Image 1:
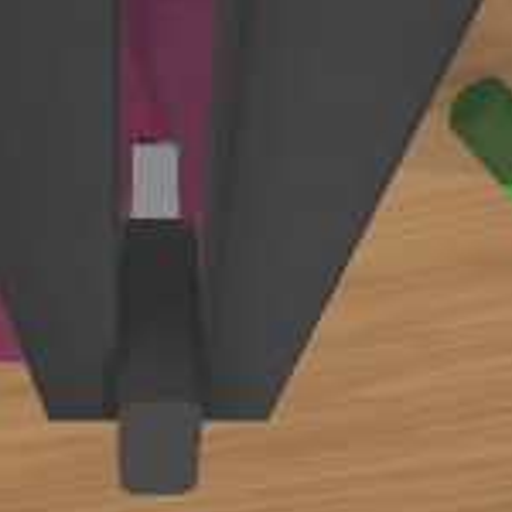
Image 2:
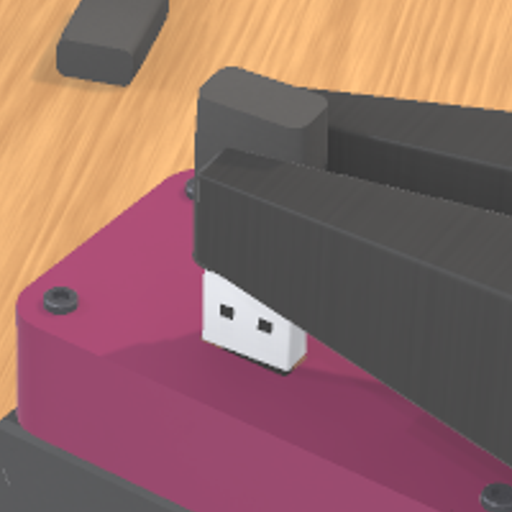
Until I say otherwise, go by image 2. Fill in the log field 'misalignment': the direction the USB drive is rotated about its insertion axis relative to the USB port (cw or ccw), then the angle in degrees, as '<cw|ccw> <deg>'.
ccw 4
